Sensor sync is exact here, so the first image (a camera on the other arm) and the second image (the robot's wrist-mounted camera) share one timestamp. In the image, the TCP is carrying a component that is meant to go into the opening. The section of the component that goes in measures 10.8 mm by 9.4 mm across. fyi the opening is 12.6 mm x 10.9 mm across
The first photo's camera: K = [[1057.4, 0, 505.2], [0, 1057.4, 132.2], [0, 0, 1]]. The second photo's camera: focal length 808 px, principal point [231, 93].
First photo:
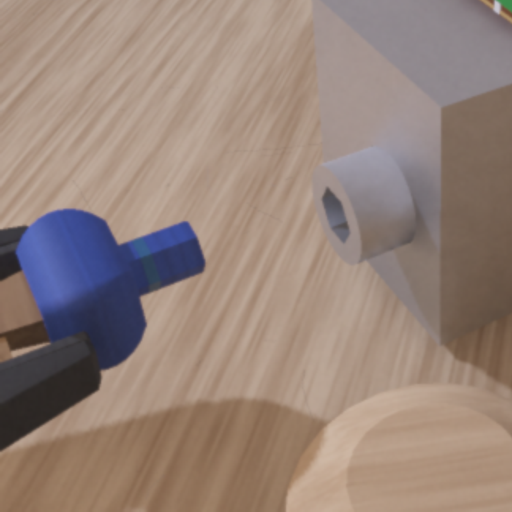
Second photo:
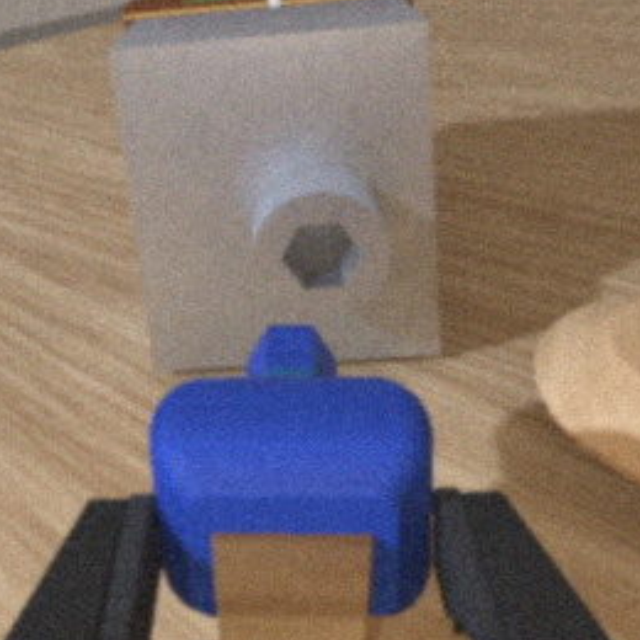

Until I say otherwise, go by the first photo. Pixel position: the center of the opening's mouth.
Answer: [335, 215]
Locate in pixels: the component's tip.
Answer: [196, 246]
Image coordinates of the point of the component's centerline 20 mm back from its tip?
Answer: [90, 285]
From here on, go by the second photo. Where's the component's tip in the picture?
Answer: [291, 356]
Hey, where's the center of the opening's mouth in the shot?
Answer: [321, 256]
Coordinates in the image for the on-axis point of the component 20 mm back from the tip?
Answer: [291, 478]
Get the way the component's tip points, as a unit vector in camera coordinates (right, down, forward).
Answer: [0.07, -0.30, 0.95]
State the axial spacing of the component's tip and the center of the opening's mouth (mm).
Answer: 27.0 mm
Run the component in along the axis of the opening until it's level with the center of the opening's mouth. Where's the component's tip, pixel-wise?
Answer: [287, 255]
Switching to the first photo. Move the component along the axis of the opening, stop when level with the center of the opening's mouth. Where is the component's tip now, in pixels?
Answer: [323, 199]
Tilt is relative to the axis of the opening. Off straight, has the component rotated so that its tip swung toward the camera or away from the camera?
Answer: Toward the camera
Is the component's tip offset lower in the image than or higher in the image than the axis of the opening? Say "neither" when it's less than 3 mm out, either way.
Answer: higher
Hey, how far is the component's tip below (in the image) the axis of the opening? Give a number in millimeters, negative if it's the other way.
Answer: -3.8
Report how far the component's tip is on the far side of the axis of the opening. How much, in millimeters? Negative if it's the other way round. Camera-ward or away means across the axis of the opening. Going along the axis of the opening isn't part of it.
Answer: 3.7
